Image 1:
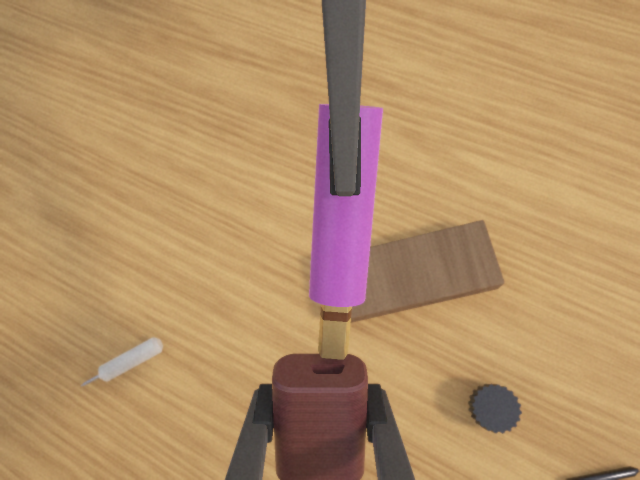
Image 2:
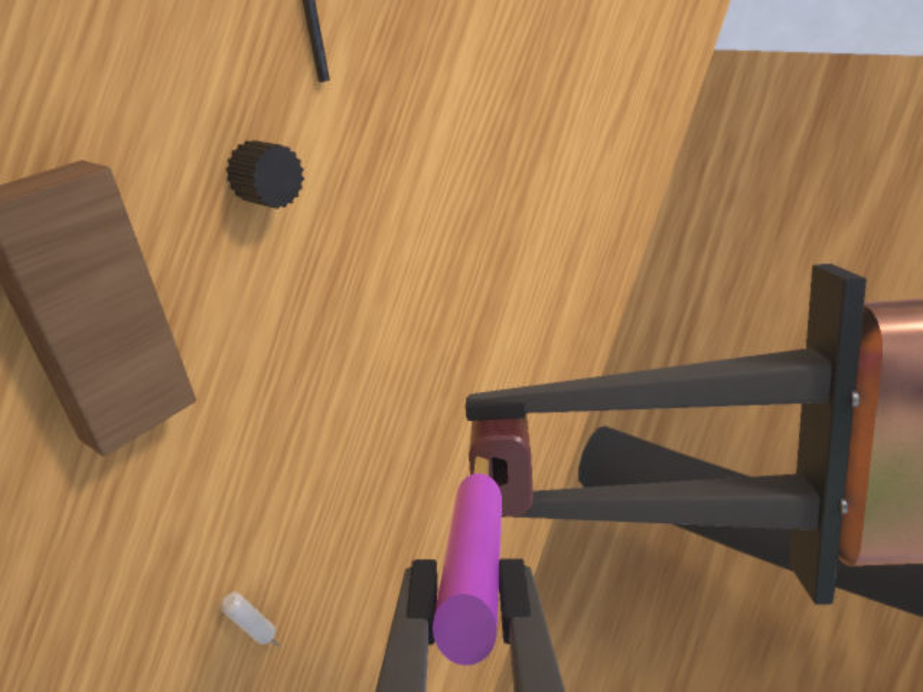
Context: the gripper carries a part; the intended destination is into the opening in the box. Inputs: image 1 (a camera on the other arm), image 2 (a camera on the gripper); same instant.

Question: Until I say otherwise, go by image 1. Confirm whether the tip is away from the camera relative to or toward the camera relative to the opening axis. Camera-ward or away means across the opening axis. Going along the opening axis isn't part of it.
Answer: Away

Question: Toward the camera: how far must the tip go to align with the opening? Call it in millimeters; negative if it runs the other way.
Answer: +5

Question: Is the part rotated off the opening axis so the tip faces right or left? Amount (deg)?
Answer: 3° left

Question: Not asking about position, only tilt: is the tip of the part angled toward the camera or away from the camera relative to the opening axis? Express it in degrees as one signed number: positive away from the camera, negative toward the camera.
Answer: -1

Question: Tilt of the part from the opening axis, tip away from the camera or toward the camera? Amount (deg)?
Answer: 1° toward

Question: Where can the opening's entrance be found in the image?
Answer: (327, 368)

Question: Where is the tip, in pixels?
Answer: (332, 355)

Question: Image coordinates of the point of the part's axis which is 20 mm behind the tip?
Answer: (337, 292)

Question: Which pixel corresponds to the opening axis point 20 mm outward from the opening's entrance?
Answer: (328, 305)

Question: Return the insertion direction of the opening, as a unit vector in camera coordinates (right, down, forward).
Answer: [0.00, 0.94, 0.34]

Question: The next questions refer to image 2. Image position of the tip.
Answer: (482, 470)

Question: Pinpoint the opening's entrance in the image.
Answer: (499, 472)

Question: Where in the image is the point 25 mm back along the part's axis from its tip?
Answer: (477, 512)

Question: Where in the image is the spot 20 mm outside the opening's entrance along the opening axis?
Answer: (500, 509)

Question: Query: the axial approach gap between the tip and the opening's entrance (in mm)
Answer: 1

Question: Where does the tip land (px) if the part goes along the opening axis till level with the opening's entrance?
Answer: (482, 468)

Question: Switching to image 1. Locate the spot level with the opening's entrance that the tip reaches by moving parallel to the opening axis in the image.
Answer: (332, 358)
